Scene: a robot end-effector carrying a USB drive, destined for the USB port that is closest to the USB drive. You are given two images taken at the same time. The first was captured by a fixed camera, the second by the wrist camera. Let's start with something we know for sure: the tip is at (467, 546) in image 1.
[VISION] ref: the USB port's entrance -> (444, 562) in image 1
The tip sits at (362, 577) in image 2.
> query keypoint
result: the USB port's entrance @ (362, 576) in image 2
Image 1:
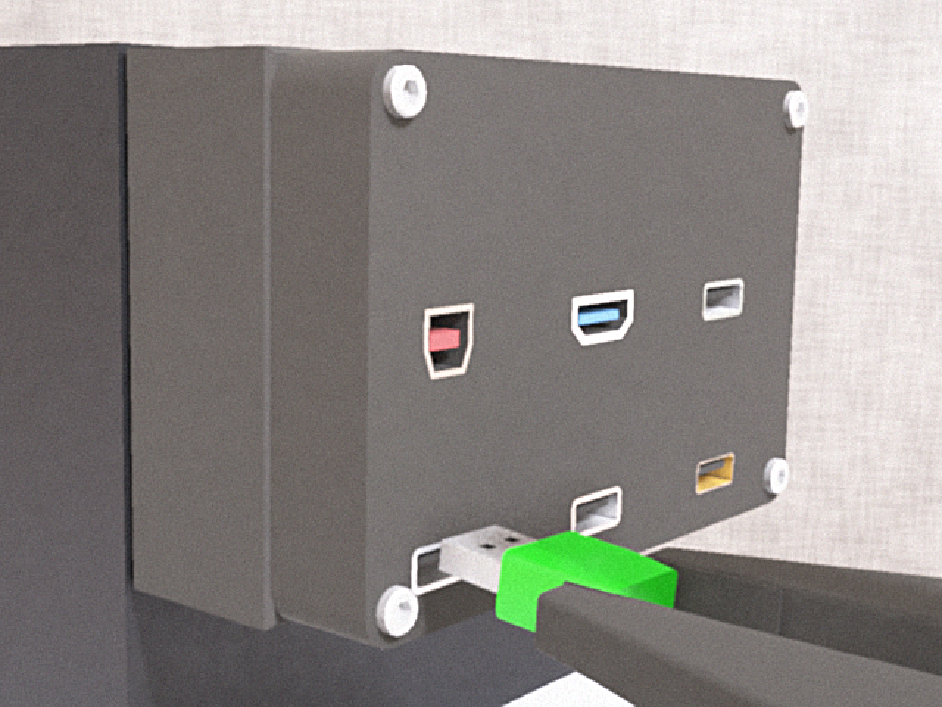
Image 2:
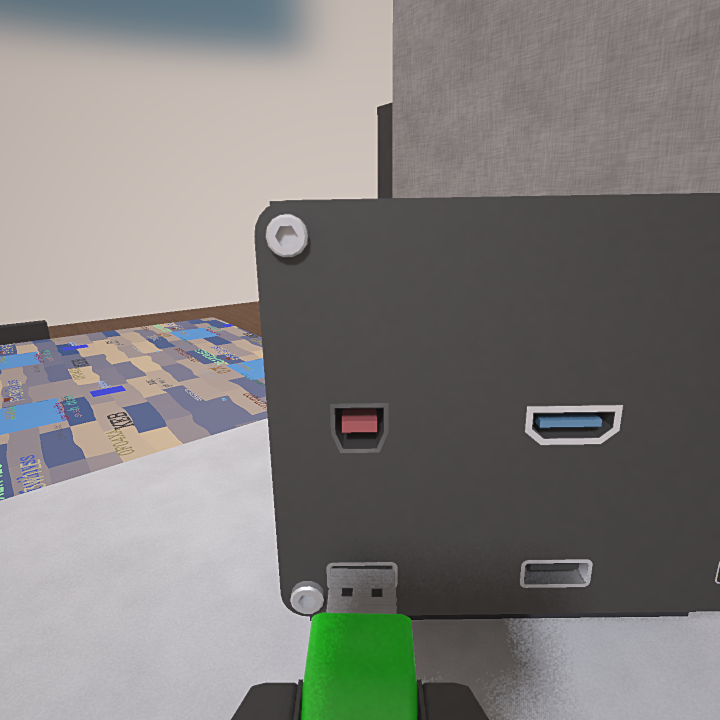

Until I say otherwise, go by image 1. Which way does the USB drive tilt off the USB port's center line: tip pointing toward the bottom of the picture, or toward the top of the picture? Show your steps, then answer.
Tip at (467, 546)
10 mm back along its center line: (522, 567)
If it were straight, that would be at (523, 560)
The difference has a component of 7.0 px toward the bottom of the picture
At about 7.38 px/mm, that's 7.0 / 7.38 = 0.9 mm
Its back end leans asin(0.9 / 10) = 5° that way, so its tip points toward the top of the picture
Answer: Up
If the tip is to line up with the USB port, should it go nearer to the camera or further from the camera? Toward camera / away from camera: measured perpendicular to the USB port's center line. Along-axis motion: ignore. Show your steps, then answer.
Image 1: tip at (467, 546), USB port at (444, 562)
Image 2: tip at (362, 577), USB port at (362, 576)
Let g be the gap along the axis, d the offset away from image 1's camera, and s the offset downward in image 1
s ≈ -2.9 mm
In image 1 it looks 2.5 mm out along the axis: 0.79 g + 0.61 d + 0.01 s = 2.5
In image 2 it looks 0.1 mm across the axis (right is positive): 0.94 d - 0.34 s = 0.1
Solving: g = 3.9 mm, d = -0.9 mm
Answer: Further
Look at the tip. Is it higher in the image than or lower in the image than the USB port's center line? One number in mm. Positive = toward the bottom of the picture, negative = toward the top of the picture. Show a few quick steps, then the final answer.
Tip at (467, 546), USB port at (444, 562)
Gap along the axis ≈ 4.0 mm
Pushed straight in, it lands at (445, 541)
Its miss has a component of 20.8 px toward the top of the picture
Scale that way ≈ 7.08 px/mm
Offset = 20.8 / 7.08 = 2.9 mm
Answer: -2.9
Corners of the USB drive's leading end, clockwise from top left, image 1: (440, 539), (495, 524), (492, 554), (437, 570)
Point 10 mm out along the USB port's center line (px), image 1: (499, 577)
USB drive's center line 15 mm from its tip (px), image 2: (361, 649)
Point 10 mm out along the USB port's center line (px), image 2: (362, 615)
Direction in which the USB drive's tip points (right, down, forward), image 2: [0.02, -0.37, 0.93]
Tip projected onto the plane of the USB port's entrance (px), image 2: (362, 563)
